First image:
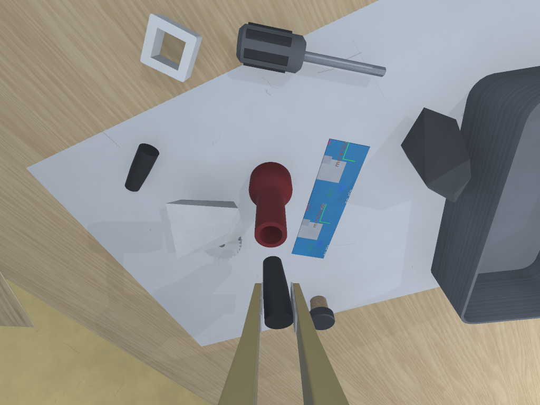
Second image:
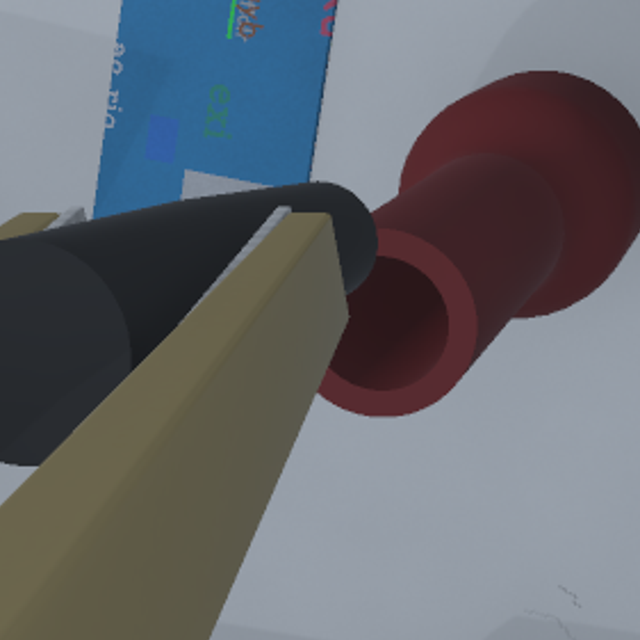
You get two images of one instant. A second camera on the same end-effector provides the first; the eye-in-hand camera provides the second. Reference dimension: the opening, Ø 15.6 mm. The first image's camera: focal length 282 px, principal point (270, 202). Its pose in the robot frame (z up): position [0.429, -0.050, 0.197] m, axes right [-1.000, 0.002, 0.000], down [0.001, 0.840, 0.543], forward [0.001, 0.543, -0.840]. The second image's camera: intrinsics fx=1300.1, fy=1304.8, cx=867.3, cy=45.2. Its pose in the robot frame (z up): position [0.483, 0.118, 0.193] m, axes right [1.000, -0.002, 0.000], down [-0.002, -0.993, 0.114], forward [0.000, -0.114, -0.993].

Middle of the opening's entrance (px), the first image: (270, 235)
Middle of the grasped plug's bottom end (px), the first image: (272, 262)
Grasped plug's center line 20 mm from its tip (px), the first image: (275, 288)
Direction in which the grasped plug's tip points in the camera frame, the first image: [-0.09, -0.60, 0.80]
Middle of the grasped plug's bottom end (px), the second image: (320, 240)
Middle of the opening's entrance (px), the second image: (379, 323)
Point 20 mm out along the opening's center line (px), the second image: (302, 391)
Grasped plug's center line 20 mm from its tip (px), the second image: (203, 285)
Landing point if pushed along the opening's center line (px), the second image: (366, 211)
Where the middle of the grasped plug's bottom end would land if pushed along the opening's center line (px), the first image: (272, 249)
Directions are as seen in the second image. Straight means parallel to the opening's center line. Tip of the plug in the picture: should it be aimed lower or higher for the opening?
higher
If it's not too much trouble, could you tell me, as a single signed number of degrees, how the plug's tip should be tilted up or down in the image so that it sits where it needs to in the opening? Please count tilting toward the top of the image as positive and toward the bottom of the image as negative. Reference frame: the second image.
+4°
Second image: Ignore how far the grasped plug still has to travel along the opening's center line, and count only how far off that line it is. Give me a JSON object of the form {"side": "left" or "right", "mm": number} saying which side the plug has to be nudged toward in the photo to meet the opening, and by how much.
{"side": "right", "mm": 0.9}
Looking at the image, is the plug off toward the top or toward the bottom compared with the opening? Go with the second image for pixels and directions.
It's off toward the top of the image.
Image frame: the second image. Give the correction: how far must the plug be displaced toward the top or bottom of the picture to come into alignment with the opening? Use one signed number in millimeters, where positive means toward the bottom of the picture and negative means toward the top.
+12.8 mm
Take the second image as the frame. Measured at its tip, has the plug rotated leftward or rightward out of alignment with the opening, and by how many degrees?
Rightward, 5°
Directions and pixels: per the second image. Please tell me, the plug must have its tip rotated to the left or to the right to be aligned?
To the left.
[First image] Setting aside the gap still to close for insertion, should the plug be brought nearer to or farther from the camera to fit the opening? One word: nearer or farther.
nearer
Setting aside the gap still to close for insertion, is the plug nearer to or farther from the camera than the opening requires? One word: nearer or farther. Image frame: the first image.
farther
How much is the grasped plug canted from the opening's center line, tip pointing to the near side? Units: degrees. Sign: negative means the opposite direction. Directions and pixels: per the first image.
4
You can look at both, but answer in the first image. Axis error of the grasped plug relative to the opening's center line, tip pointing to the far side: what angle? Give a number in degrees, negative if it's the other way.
-4
